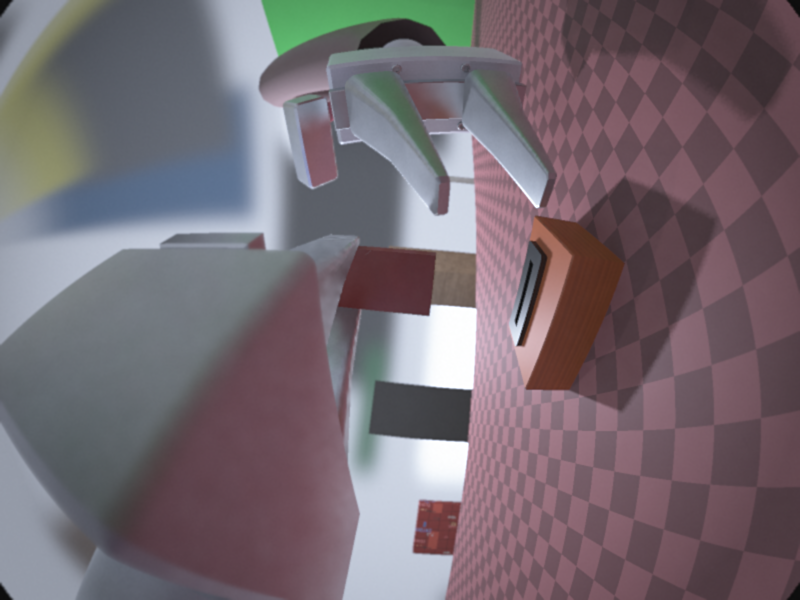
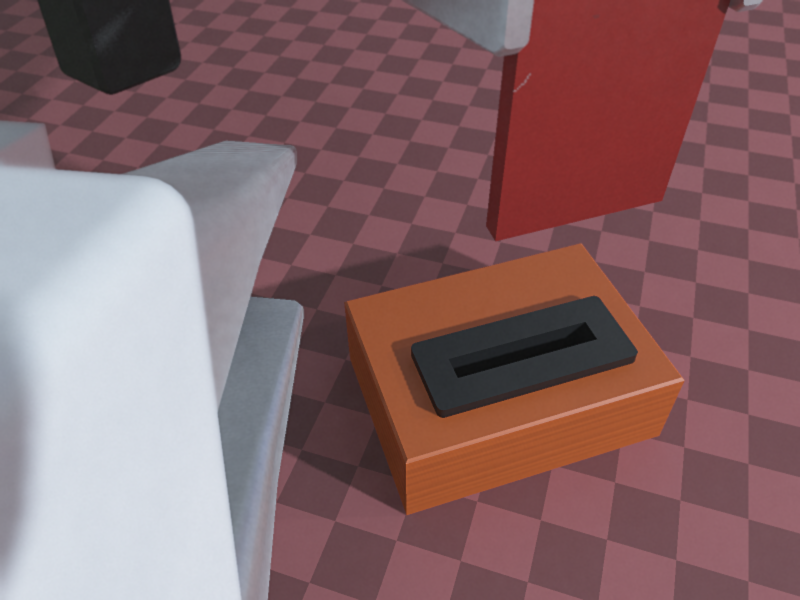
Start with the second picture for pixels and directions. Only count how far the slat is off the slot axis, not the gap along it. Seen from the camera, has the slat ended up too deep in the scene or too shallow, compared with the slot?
Too shallow
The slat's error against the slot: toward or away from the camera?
Toward
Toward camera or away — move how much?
2.6 mm away from the camera.
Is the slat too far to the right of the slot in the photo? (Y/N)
Y
